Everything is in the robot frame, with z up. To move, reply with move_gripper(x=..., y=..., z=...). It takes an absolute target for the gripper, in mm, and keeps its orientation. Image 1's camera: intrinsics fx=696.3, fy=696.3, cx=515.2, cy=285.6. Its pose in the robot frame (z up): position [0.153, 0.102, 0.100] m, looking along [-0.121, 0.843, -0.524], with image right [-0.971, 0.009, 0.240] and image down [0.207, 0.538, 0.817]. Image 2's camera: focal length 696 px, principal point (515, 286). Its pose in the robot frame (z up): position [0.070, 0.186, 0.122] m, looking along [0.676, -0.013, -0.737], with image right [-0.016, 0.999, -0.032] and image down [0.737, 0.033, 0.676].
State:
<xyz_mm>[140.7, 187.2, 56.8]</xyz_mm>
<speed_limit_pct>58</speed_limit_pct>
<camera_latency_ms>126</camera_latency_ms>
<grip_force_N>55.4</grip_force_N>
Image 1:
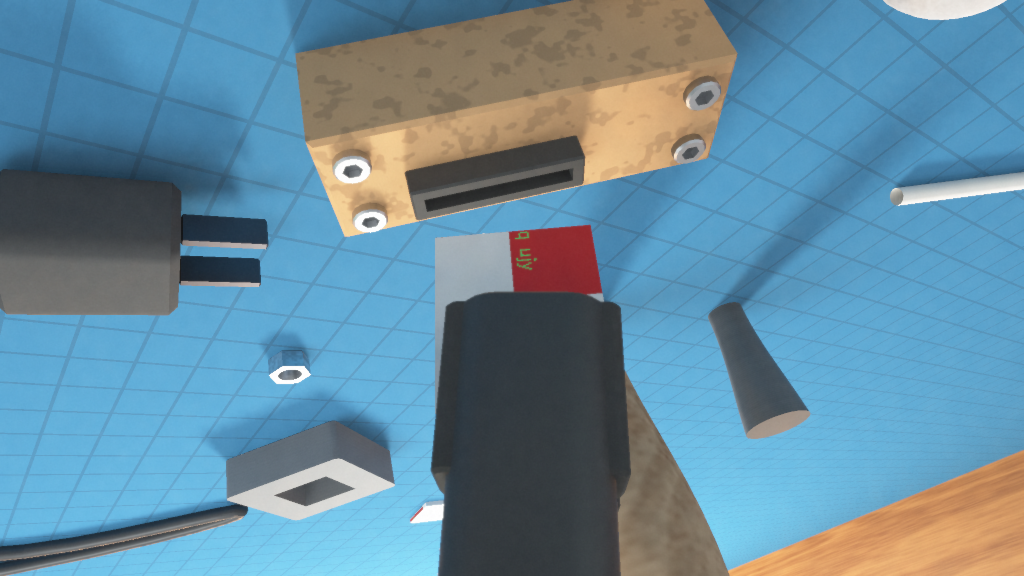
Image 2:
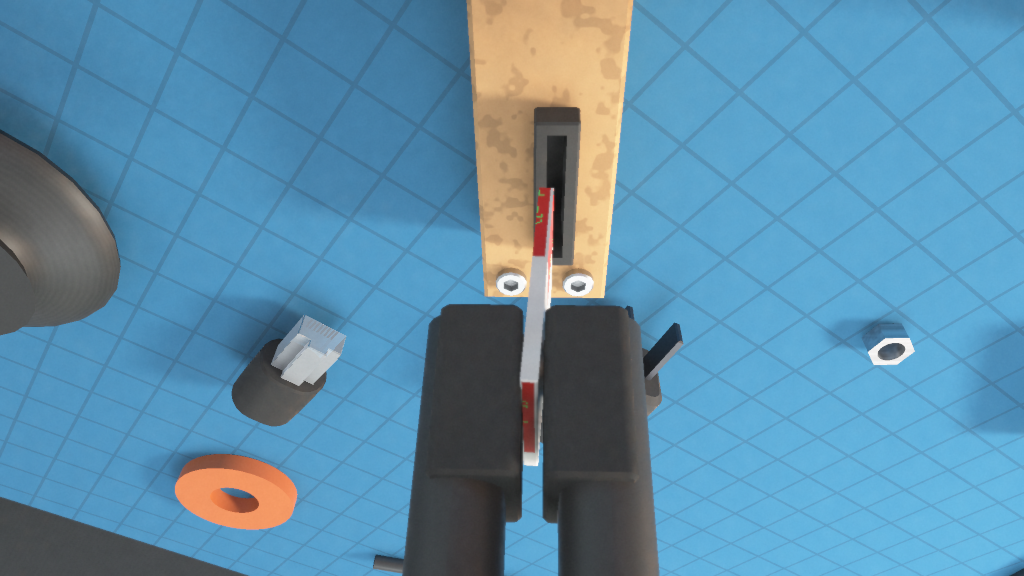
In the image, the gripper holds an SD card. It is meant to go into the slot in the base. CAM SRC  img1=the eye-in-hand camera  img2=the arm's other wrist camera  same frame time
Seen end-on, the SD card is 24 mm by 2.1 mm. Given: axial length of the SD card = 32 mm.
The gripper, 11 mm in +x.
move_gripper(x=151.7, y=187.2, z=56.8)

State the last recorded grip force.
55.4 N
